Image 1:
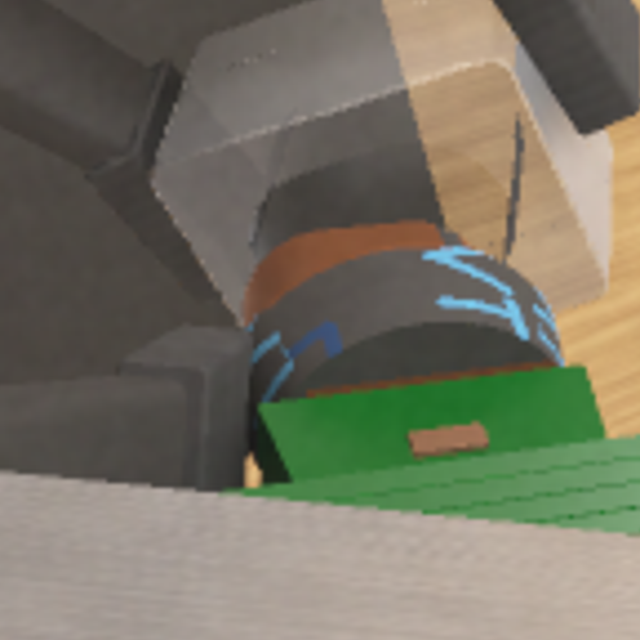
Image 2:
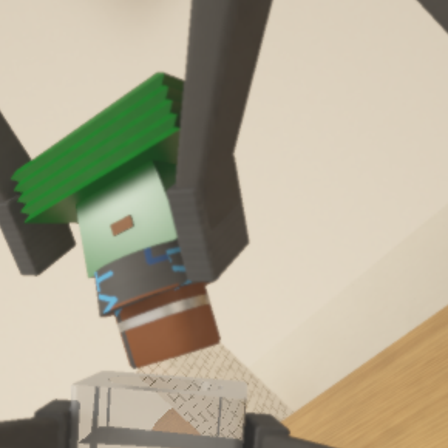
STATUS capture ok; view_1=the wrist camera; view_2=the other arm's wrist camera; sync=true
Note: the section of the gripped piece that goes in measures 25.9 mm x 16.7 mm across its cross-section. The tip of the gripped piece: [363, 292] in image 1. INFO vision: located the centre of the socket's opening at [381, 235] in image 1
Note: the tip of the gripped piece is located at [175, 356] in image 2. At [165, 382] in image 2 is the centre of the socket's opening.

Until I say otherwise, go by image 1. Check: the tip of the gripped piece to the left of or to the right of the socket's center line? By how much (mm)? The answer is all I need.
0.7 mm left
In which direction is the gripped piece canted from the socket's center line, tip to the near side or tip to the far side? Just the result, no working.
Far side
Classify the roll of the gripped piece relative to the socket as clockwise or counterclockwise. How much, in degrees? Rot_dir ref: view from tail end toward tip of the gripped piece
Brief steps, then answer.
Across its tip, its midline runs from [247, 304] to [474, 280]
Matched to the socket, that would run from [261, 346] to [465, 237]
So it's rolled about 26° clockwise
=> 26 deg clockwise
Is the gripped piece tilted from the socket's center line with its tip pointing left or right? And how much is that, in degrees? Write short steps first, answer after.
Tip at [363, 292]
30 mm back along its center line: [432, 464]
If it were straight, that would be at [320, 499]
The difference has a component of 102.4 px right
At about 11.02 px/mm, that's 102.4 / 11.02 = 9.3 mm
Its tail end leans asin(9.3 / 30) = 18° that way, so its tip points left
=> 18 deg left
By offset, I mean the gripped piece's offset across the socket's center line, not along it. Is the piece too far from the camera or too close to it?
Too far from the camera, by 2.6 mm.
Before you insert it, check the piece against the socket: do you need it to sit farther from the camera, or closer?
Closer
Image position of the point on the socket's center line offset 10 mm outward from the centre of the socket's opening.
[369, 294]
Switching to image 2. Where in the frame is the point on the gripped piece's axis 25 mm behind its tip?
[147, 262]
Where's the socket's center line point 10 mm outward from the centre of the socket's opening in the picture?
[167, 344]
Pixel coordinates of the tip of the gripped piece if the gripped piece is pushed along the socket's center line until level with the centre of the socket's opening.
[173, 382]
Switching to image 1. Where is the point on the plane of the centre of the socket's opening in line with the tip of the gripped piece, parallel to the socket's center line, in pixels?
[371, 252]
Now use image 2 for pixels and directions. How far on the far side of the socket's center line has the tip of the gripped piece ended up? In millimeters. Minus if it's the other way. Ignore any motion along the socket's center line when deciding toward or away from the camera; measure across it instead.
+1.5
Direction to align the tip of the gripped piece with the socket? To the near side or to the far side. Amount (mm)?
1.5 mm to the near side
